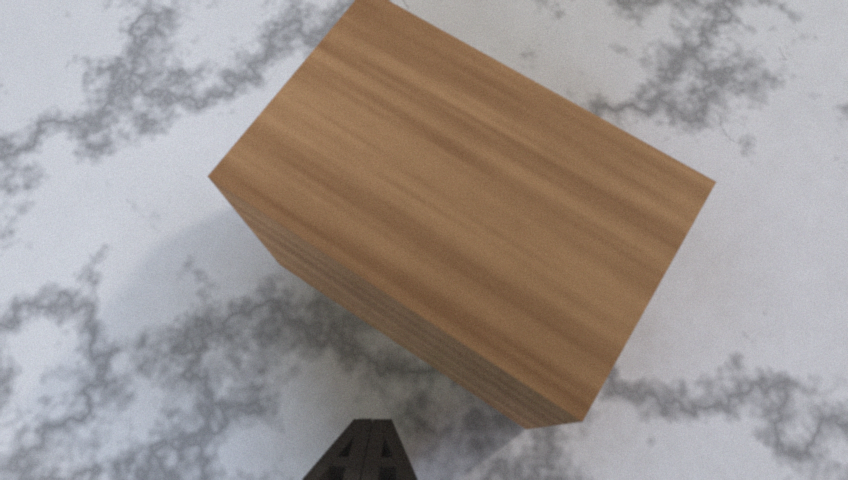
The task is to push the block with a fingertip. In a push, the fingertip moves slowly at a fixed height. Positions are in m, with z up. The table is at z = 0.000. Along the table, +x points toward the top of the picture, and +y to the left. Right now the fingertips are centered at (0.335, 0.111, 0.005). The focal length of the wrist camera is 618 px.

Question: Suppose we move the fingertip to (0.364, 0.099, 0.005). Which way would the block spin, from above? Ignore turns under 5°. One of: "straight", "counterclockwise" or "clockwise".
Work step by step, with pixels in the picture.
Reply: The push goes from (373, 454) to (432, 302).
In the picture, it goes mostly up.
The center of mass is at (454, 231). Projected to the push's height, it's at (450, 259).
The push's line passes through the center of mass.
Pushing up, through the center of mass, slides it with almost no turn.
Answer: straight
